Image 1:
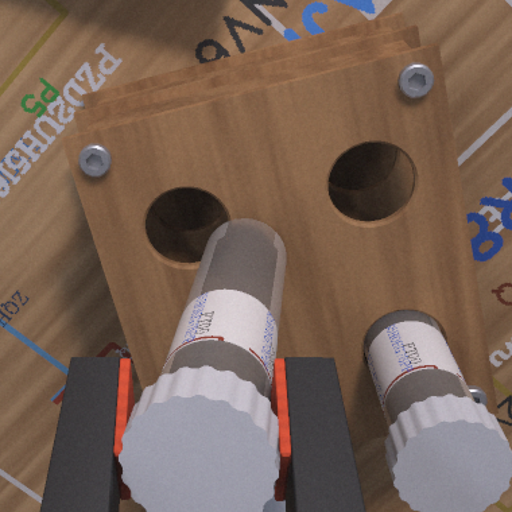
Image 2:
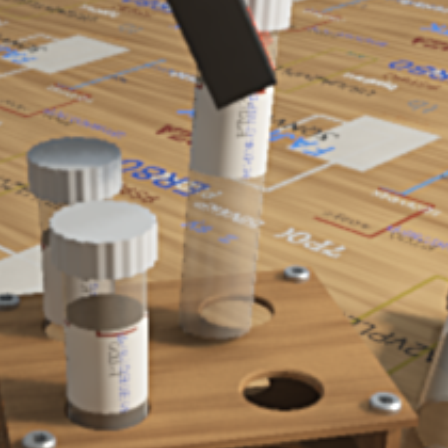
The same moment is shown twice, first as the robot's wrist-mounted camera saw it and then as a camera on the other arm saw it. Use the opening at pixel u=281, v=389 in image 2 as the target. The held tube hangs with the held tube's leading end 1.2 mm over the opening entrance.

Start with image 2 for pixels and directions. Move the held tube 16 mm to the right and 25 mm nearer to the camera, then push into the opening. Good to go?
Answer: Not yet. Swing the held tube's rear end 2.9 deg to the left and 7.3 deg nearer to the camera, pivoting on its tip. Then make that move, and push it straight in.
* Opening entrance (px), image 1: (371, 184)
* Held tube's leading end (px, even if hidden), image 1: (245, 255)
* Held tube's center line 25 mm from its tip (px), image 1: (234, 303)
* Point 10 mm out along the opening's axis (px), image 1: (380, 202)
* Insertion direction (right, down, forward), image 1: [0.03, -0.38, 0.92]
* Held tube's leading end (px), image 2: (213, 328)
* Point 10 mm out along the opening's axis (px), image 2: (283, 348)
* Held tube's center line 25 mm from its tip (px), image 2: (222, 226)
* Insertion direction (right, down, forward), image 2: [0.01, 0.85, 0.52]
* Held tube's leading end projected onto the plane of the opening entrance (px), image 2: (213, 332)
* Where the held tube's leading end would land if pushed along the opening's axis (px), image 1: (245, 253)
